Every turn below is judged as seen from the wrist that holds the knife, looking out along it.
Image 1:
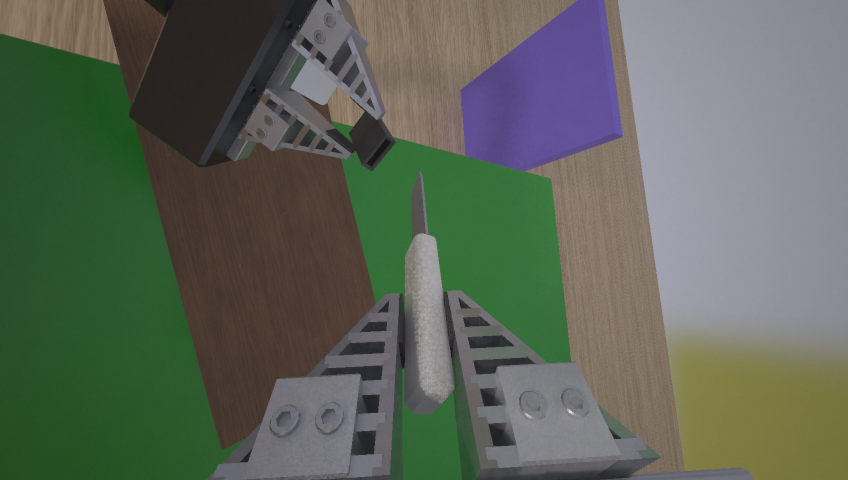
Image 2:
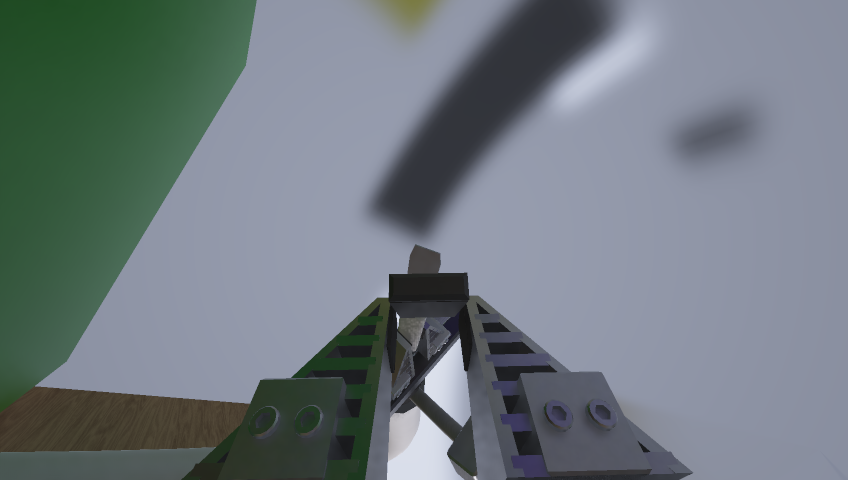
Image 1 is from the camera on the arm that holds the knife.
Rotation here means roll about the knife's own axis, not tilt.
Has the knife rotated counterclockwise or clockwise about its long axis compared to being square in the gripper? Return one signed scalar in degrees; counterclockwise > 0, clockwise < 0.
-23
